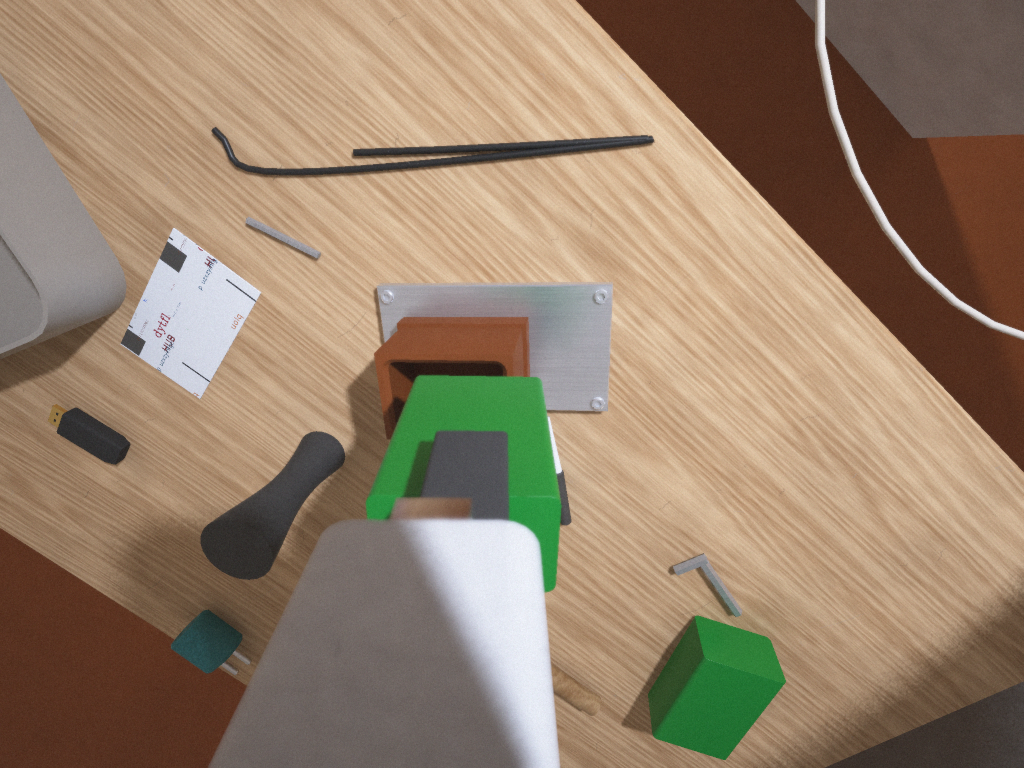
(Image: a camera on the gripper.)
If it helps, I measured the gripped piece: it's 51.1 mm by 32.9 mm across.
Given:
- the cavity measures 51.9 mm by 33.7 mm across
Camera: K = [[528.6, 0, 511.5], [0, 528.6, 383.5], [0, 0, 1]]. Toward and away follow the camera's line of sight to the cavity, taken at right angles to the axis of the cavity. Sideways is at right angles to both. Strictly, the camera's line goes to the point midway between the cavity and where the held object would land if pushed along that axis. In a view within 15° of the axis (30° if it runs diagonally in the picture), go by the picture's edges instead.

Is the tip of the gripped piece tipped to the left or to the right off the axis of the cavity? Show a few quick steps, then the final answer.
Tip at [478, 413]
10 mm back along its center line: [477, 424]
If it were straight, that would be at [474, 424]
The difference has a component of 3.1 px to the right
At about 2.54 px/mm, that's 3.1 / 2.54 = 1.2 mm
Its tail end leans asin(1.2 / 10) = 7° that way, so its tip points to the left
Final answer: Left

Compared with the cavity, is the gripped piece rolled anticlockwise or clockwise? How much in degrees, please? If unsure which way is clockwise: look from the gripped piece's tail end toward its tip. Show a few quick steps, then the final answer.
Across its tip, its midline runs from [416, 412] to [540, 413]
Matched to the cavity, that would run from [416, 415] to [541, 410]
So it's rolled about 3° clockwise
Final answer: Clockwise, 3°

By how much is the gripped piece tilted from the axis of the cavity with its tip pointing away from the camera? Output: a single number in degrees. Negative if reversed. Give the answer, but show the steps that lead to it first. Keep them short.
Tip at [478, 413]
10 mm back along its center line: [477, 424]
If it were straight, that would be at [474, 424]
The difference has a component of 1.4 px nearer to the camera
At about 2.21 px/mm, that's 1.4 / 2.21 = 0.6 mm
Its tail end leans asin(0.6 / 10) = 3° that way, so its tip points further from the camera
Final answer: 3

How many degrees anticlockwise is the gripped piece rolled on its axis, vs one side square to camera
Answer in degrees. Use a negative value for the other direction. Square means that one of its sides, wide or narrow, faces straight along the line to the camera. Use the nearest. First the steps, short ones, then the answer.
Across its tip, its midline runs from [416, 412] to [540, 413]
Square to the camera, that would run from [416, 406] to [540, 419]
So it's rolled about 6° anticlockwise
Final answer: 6

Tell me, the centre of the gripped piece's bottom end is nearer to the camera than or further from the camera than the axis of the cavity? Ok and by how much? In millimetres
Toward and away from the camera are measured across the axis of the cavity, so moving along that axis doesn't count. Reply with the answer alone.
Nearer, 11.1 mm

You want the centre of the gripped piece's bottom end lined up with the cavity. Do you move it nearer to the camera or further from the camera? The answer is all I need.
Further

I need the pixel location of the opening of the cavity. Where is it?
[446, 399]

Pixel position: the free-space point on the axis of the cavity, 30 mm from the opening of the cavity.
[428, 431]

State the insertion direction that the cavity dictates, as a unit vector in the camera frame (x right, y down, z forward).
[0.13, -0.40, 0.91]

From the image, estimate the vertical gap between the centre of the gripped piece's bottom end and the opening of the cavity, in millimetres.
18.3 mm

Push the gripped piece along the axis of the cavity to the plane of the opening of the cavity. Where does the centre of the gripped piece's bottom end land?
[486, 394]
